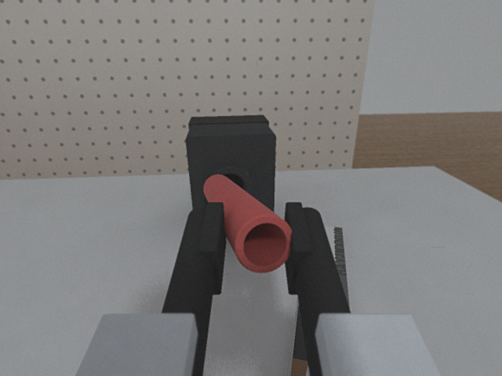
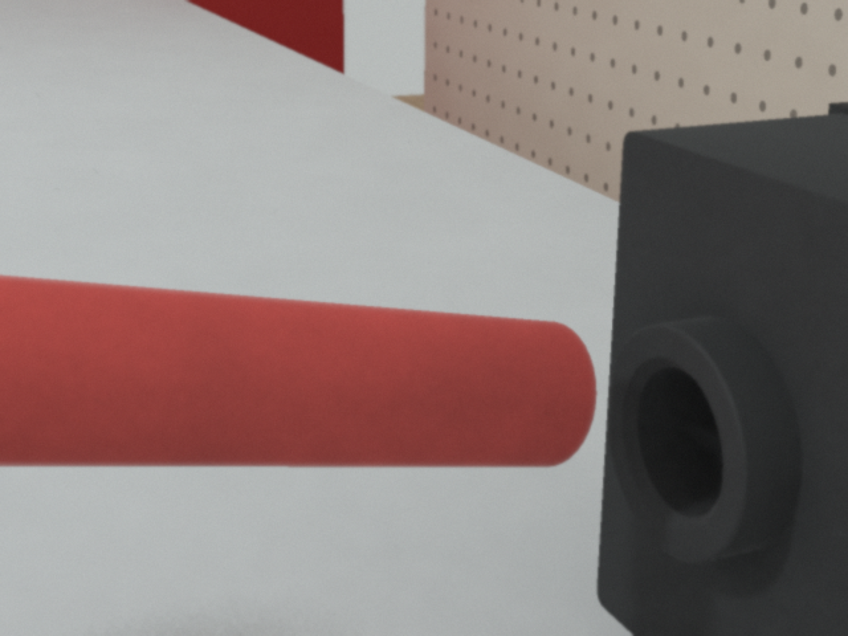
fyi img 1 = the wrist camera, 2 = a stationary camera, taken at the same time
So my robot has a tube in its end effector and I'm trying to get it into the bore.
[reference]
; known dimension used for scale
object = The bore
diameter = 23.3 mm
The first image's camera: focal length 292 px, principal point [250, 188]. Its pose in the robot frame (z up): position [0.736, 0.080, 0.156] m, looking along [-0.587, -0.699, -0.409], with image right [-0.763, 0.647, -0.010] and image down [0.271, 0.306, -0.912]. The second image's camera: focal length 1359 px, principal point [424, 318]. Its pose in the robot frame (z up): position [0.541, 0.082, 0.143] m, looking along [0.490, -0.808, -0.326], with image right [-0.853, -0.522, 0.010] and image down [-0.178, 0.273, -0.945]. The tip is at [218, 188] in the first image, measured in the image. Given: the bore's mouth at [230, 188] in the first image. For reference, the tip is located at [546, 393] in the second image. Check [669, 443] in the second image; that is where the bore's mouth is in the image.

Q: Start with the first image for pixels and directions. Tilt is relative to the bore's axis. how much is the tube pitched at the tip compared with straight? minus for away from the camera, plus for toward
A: -14°
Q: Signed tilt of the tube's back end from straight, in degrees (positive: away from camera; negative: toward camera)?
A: -14°
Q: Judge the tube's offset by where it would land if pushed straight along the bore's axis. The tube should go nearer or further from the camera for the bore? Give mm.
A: Further, 7.3 mm.
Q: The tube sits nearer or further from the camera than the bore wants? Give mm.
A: Nearer, 7.3 mm.
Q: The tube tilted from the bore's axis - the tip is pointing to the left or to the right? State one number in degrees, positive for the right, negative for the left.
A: -8
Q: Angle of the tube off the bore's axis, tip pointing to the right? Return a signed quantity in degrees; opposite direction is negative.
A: -8
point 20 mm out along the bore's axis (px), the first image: [231, 198]
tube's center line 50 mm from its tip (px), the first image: [229, 202]
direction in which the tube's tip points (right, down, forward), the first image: [-0.25, -0.16, 0.96]
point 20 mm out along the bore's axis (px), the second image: [555, 466]
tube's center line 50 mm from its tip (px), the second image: [256, 381]
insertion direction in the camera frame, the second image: [0.91, -0.13, 0.39]
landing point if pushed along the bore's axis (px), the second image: [637, 378]
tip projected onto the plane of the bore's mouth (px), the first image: [217, 180]
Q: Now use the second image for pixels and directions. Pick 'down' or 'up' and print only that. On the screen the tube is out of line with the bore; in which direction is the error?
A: up
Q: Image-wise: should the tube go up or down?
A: Down
